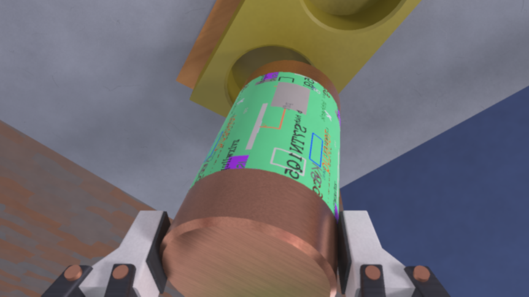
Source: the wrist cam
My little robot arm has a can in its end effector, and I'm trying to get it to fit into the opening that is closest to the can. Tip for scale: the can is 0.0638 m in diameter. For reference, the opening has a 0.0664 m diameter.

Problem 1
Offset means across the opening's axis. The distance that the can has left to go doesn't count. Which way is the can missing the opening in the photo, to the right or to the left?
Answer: It's missing it to the right.
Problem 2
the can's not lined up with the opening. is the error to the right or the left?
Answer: to the right
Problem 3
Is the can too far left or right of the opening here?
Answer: right
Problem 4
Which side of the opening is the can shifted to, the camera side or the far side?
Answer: The camera side, 7.3 mm.
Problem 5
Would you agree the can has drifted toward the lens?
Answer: Yes
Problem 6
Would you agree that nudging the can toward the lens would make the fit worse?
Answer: Yes
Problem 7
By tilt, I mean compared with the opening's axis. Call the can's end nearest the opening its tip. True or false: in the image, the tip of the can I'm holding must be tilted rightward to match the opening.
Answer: False
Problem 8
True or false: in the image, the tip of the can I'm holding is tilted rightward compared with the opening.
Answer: True
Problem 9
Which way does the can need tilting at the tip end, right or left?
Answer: Left
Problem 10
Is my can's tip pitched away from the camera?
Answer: Yes.
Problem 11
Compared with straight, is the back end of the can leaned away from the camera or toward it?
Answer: Toward the camera
